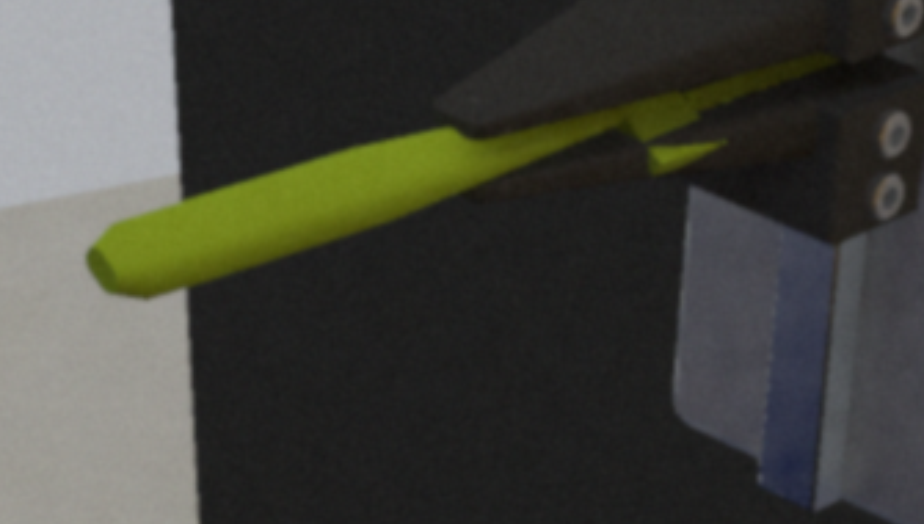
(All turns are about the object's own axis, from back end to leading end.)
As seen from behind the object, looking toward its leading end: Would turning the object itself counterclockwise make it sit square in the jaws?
No
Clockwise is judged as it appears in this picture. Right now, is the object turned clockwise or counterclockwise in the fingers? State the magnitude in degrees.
Clockwise, 30°
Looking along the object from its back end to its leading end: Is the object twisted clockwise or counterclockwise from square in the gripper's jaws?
Counterclockwise
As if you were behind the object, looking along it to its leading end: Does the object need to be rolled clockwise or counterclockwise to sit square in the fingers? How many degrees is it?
Clockwise, 30°
